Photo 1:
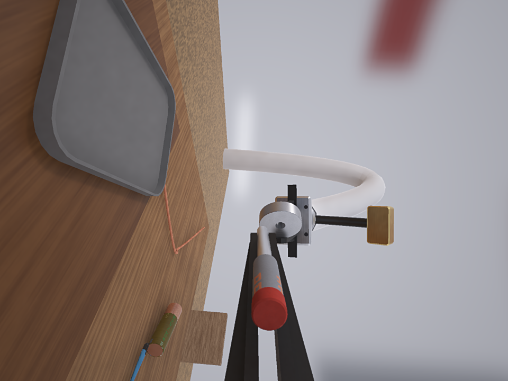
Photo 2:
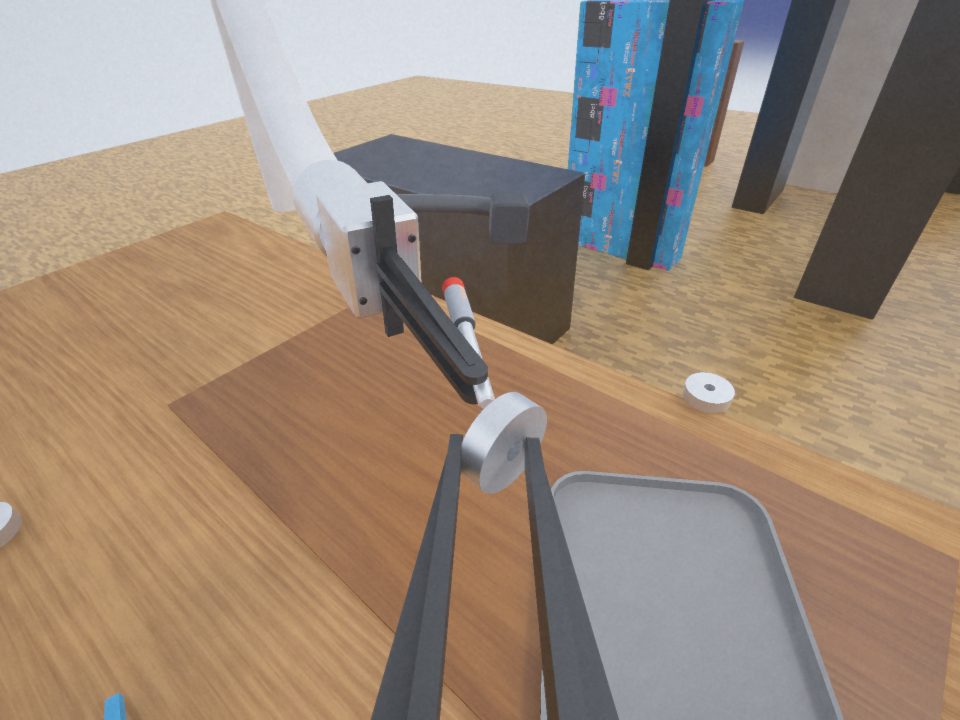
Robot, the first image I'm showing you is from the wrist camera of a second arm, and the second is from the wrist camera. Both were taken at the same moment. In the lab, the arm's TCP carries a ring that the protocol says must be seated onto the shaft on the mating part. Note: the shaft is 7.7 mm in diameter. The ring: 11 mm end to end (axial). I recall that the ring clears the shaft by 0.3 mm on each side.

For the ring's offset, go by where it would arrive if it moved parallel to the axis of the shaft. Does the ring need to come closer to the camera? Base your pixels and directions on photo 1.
Yes.
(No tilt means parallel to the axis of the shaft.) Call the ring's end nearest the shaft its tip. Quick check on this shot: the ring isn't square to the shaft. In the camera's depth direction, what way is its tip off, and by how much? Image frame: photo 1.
Away from the camera, 33°
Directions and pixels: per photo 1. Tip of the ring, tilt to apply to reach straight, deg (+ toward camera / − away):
33°
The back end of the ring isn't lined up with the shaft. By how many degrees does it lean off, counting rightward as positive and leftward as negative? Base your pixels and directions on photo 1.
+9°
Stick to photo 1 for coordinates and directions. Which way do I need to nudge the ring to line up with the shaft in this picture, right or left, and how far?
Left, 14.3 mm
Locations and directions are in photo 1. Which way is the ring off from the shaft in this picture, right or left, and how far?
Right, 14.3 mm
